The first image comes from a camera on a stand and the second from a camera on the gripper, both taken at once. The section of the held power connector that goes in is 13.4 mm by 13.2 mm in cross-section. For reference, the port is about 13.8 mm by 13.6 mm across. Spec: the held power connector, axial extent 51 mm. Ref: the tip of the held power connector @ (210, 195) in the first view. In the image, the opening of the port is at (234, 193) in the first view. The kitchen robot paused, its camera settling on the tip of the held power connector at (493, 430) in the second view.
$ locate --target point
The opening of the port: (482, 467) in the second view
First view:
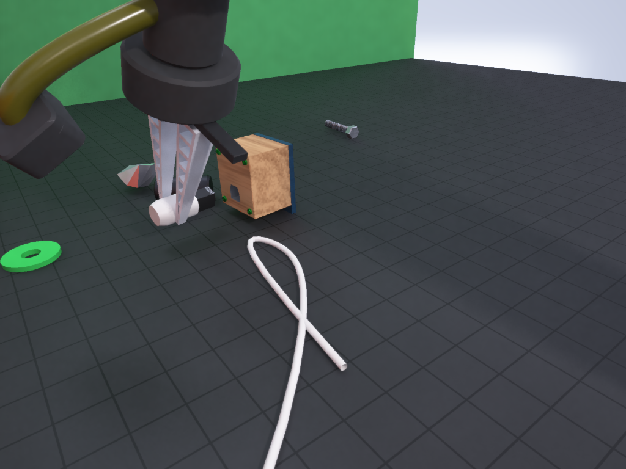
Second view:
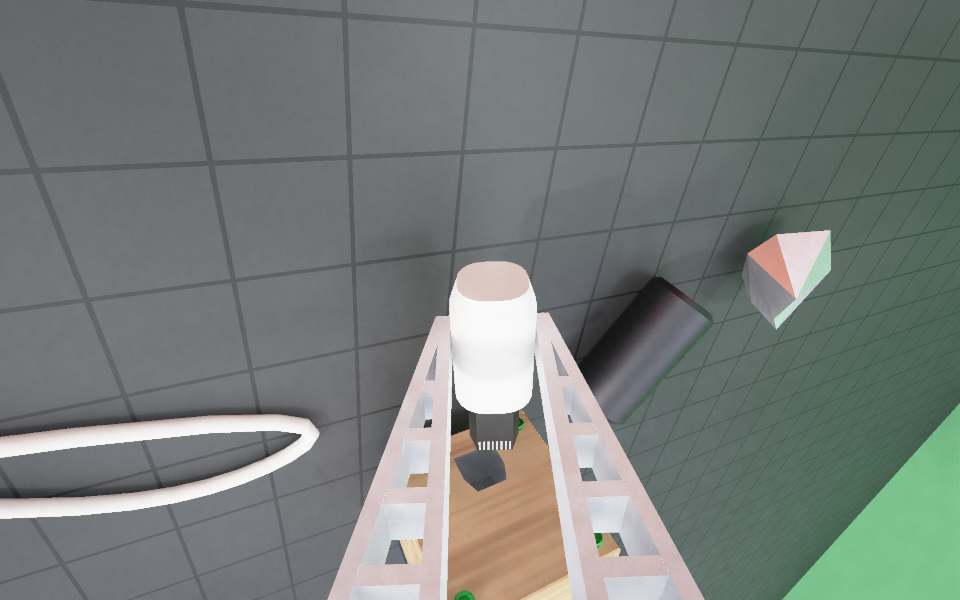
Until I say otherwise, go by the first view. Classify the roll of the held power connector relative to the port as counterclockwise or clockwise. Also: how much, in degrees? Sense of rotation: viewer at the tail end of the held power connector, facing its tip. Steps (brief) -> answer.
Across its tip, its midline runs from (206, 190) to (215, 200)
Matched to the port, that would run from (206, 193) to (215, 197)
So it's rolled about 24° clockwise
Answer: 24 degrees clockwise
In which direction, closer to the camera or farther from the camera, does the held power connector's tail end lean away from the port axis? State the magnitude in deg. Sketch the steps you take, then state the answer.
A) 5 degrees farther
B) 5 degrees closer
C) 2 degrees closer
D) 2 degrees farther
If it were straight, the held power connector would be seen about 64° from end-on
It's seen about 62° from end-on
Its tail end leans 64 - 62 = 2° closer to the camera, so its tip points farther from the camera
Answer: C
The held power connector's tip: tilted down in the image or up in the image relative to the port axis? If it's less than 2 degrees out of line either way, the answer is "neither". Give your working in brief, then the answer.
Tip at (210, 195)
50 mm back along its center line: (155, 215)
If it were straight, that would be at (153, 214)
The difference has a component of 1.7 px down in the image
At about 1.33 px/mm, that's 1.7 / 1.33 = 1.3 mm
Its tail end leans asin(1.3 / 50) = 1° that way, so its tip points up in the image
Answer: neither
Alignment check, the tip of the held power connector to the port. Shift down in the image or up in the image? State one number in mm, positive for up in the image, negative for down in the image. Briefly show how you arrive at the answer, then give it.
Tip at (210, 195), port at (234, 193)
Gap along the axis ≈ 22.4 mm
Pushed straight in, it lands at (233, 188)
Its miss has a component of 5.2 px up in the image
Scale that way ≈ 1.18 px/mm
Offset = 5.2 / 1.18 = 4.4 mm
Answer: -4.4
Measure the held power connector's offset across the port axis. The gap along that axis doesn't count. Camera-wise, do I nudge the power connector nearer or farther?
farther
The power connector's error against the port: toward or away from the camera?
Toward
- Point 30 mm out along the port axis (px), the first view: (204, 203)
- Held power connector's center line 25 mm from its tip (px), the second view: (493, 365)
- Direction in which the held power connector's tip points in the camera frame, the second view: [0.02, 0.80, 0.60]
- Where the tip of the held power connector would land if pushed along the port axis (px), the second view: (491, 478)
